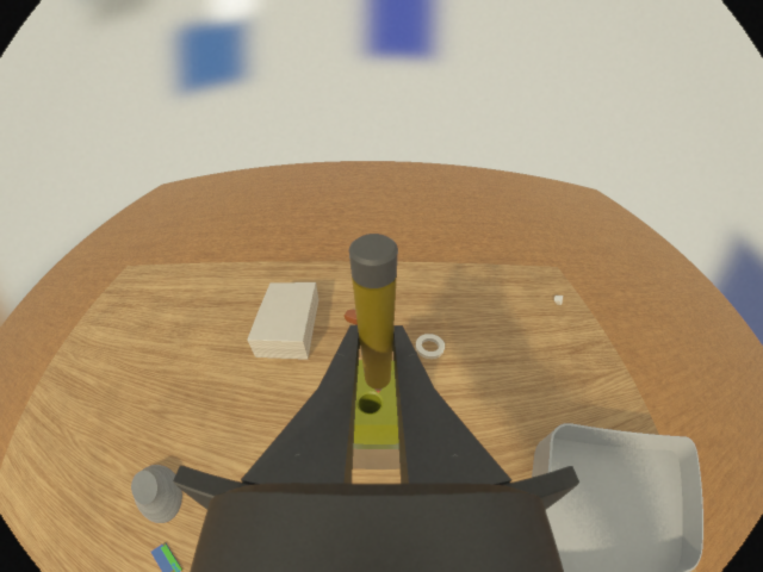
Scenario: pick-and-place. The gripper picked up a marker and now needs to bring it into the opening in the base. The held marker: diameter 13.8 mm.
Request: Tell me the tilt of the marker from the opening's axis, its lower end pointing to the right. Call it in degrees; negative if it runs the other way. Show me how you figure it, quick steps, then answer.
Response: Lower end at (378, 391)
50 mm back along its center line: (376, 351)
If it were straight, that would be at (379, 336)
The difference has a component of 2.6 px to the left
At about 2.23 px/mm, that's 2.6 / 2.23 = 1.2 mm
Its rear end leans asin(1.2 / 50) = 1° that way, so its lower end points to the right
Answer: 1

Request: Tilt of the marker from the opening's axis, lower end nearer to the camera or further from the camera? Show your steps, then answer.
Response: Lower end at (378, 391)
50 mm back along its center line: (376, 351)
If it were straight, that would be at (379, 336)
The difference has a component of 13.8 px nearer to the camera
At about 1.7 px/mm, that's 13.8 / 1.7 = 8.1 mm
Its rear end leans asin(8.1 / 50) = 9° that way, so its lower end points further from the camera
Answer: further

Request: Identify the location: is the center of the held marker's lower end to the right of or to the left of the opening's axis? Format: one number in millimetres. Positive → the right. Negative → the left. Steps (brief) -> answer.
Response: Lower end at (378, 391), opening at (369, 402)
Gap along the axis ≈ 15.5 mm
Pushed straight in, it lands at (378, 403)
Its miss has a component of 8.2 px to the right
Scale that way ≈ 1.57 px/mm
Offset = 8.2 / 1.57 = 5.2 mm
Answer: 5.2

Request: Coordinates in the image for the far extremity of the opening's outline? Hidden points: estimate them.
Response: (369, 392)

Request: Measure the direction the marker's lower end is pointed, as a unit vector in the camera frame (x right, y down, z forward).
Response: [0.00, 0.68, 0.74]
